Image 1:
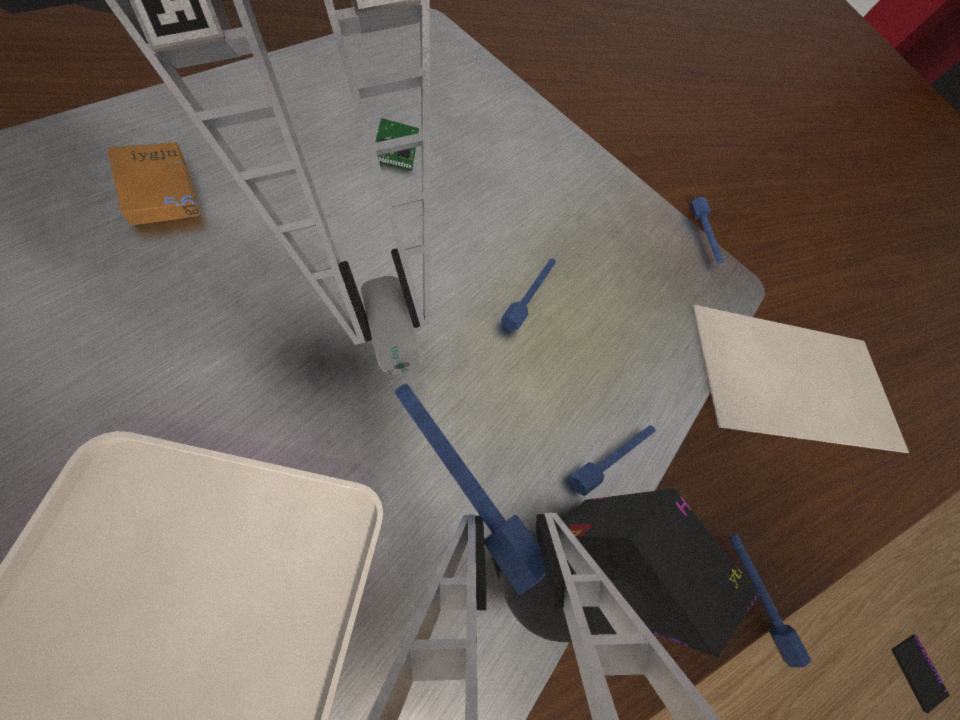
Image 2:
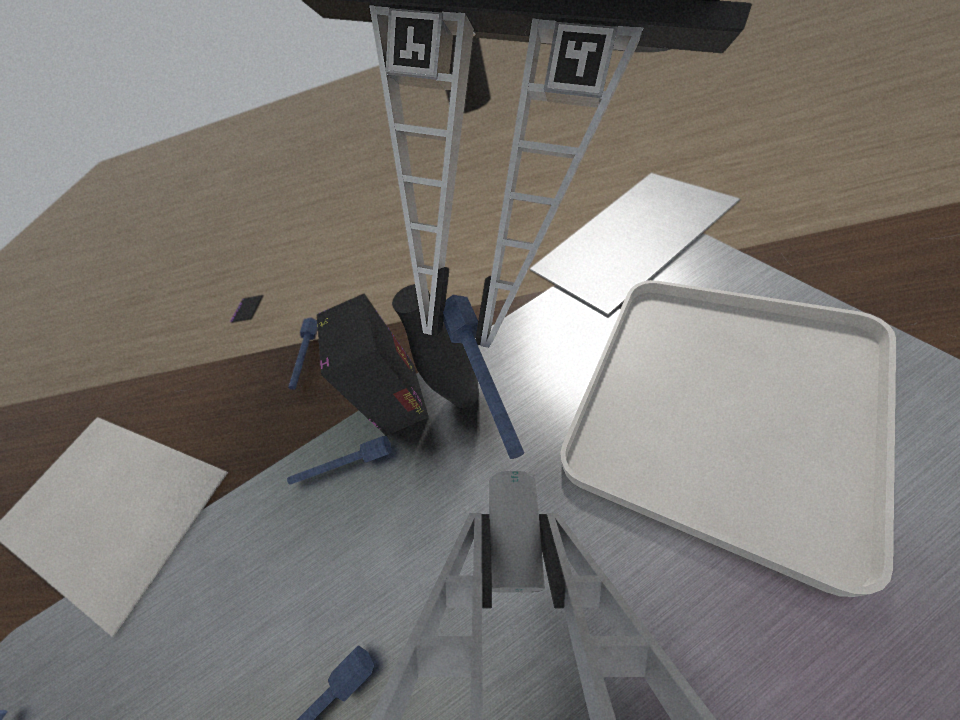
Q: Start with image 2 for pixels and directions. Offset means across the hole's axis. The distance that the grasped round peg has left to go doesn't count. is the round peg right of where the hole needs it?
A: yes
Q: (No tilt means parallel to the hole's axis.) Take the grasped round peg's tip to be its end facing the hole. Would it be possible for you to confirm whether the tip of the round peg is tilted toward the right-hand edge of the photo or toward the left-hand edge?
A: It is tilted toward the right-hand edge.
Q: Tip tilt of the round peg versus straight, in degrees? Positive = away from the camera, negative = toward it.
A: +4°
